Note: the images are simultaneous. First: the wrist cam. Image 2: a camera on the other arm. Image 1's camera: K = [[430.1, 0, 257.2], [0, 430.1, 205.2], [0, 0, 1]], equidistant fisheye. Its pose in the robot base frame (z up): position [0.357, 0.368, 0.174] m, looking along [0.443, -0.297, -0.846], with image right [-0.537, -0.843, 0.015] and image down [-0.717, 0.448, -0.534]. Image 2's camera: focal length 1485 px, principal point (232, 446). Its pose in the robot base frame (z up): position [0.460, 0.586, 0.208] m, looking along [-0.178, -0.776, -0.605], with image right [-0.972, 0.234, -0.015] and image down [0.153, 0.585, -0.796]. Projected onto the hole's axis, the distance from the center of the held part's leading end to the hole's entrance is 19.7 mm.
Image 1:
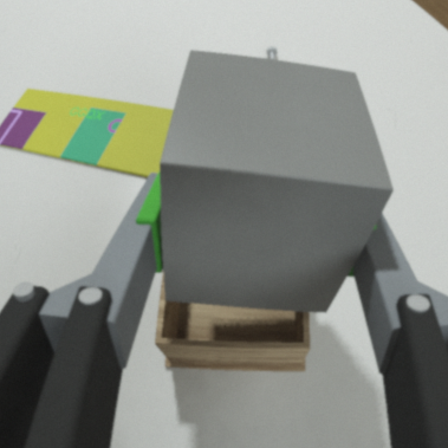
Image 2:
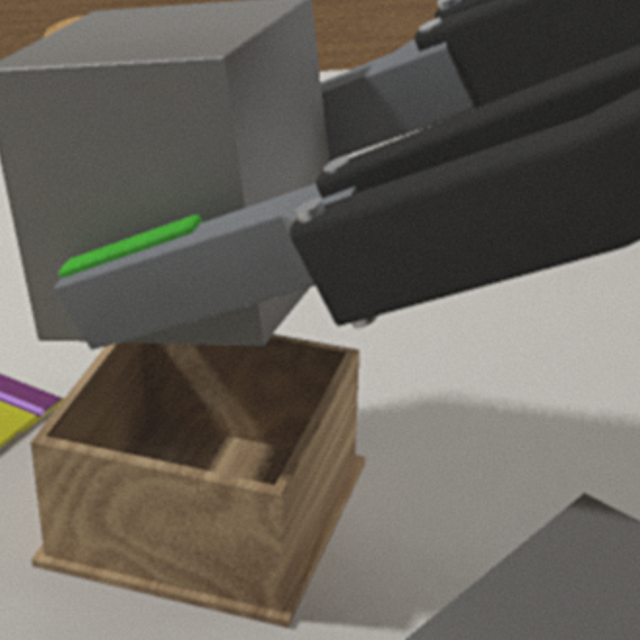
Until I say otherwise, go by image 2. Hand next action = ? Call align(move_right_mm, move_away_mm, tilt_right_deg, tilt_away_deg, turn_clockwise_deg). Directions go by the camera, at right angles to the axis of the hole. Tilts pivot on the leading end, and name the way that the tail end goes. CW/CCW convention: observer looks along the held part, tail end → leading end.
align(0.9, -5.6, 7, -11, 0)
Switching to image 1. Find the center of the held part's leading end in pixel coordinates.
(248, 243)
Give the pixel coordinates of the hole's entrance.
(234, 275)
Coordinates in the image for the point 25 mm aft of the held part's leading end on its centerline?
(260, 189)
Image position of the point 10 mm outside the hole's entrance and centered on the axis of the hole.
(233, 264)
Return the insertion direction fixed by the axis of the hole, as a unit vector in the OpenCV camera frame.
[-0.01, 0.53, 0.85]
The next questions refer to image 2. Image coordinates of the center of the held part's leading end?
(193, 296)
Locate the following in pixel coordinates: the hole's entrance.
(201, 392)
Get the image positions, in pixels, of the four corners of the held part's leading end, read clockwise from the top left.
(38, 341), (135, 254), (339, 254), (264, 346)
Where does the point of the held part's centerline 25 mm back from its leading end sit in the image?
(175, 176)
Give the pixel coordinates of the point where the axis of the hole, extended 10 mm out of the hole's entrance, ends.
(200, 352)
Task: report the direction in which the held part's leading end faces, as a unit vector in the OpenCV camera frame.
[0.14, 0.88, 0.45]
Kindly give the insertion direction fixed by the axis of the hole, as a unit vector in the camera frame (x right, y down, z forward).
[0.01, 0.80, 0.60]
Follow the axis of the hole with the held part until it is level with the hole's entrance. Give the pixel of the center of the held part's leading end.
(196, 377)
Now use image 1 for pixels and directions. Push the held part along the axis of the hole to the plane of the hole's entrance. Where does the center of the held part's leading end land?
(248, 268)
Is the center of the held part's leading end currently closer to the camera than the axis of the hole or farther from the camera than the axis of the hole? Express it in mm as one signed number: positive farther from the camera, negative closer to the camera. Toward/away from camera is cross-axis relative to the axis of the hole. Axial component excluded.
2.6
